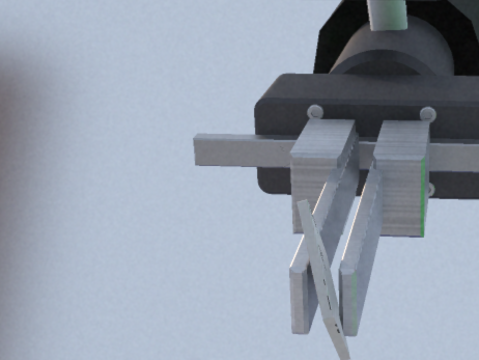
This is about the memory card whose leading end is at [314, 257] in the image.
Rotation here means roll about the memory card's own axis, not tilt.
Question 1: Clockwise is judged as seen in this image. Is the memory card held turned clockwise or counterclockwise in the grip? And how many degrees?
Counterclockwise, 17°
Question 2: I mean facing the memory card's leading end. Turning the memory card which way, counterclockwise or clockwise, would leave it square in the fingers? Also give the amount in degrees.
Clockwise, 17°
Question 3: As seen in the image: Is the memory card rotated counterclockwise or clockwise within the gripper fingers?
Counterclockwise
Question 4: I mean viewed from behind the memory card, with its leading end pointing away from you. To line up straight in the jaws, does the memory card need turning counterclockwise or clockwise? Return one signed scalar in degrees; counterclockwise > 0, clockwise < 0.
17
